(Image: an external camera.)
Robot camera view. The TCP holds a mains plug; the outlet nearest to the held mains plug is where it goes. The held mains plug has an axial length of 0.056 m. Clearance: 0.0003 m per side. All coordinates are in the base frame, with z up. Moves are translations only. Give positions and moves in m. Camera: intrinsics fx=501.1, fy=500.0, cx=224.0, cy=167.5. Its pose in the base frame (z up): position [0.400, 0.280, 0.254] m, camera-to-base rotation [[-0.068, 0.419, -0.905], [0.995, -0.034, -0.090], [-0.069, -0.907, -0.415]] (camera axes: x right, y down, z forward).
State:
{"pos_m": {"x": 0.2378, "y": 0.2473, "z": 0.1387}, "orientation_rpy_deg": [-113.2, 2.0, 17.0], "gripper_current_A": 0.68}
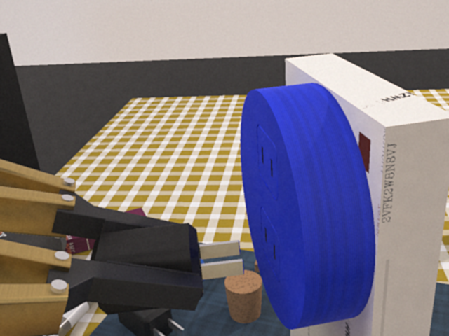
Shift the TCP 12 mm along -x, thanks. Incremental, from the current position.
{"x": -0.0120, "y": 0.0000, "z": 0.0000}
